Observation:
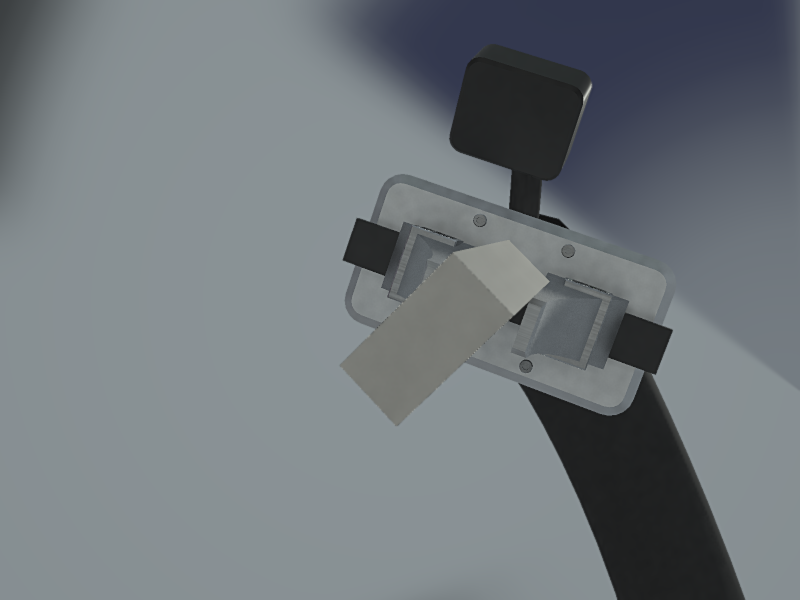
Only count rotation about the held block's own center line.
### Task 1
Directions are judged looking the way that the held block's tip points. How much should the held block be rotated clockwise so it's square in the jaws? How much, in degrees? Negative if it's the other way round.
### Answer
+26.2
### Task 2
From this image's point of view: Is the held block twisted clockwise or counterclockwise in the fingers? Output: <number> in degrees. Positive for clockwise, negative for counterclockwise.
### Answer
+26.2
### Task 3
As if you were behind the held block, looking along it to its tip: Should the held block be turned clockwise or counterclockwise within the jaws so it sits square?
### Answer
Clockwise
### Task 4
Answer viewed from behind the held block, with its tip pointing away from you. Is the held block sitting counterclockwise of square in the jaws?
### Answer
Yes
